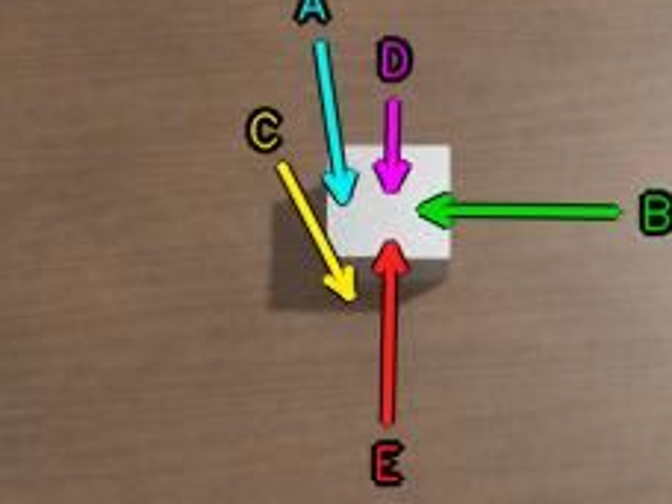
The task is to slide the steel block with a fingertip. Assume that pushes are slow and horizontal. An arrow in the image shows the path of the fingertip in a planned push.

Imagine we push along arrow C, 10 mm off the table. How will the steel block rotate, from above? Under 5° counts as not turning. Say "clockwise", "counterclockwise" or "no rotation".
counterclockwise
